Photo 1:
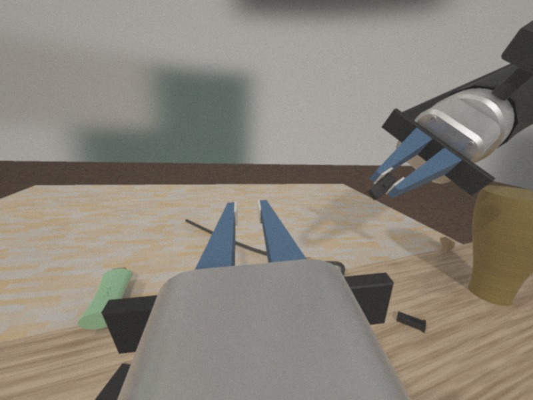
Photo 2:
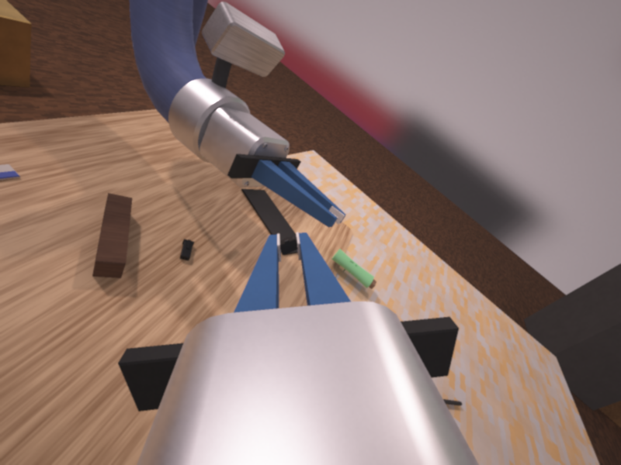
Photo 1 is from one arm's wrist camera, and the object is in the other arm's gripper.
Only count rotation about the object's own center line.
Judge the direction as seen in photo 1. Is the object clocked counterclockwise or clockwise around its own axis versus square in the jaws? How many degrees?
Clockwise, 18°
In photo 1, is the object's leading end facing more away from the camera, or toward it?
Toward
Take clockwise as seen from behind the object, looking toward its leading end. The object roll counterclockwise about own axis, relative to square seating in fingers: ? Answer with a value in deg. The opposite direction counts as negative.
18
